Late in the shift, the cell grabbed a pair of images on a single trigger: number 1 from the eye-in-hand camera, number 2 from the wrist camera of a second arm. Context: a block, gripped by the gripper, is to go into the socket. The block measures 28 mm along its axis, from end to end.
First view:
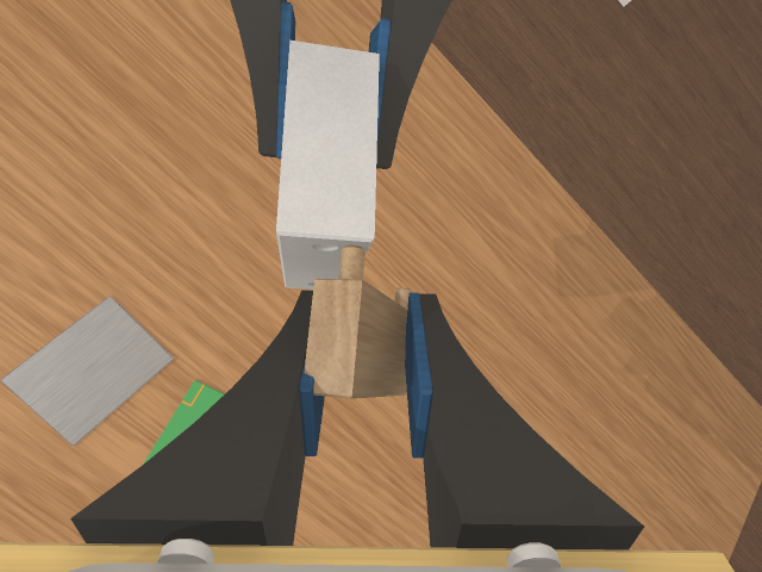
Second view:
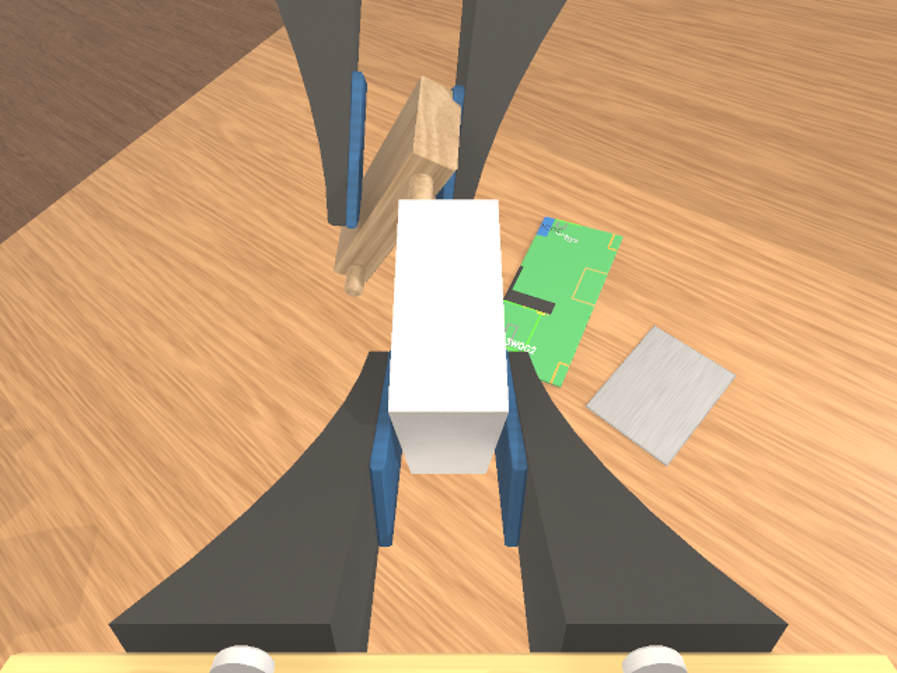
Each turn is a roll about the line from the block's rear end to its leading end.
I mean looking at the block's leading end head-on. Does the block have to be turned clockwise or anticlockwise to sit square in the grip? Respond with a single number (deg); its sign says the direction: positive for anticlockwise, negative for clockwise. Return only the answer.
20

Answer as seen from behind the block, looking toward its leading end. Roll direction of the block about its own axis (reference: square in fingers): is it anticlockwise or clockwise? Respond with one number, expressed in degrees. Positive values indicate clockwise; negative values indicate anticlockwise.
-20
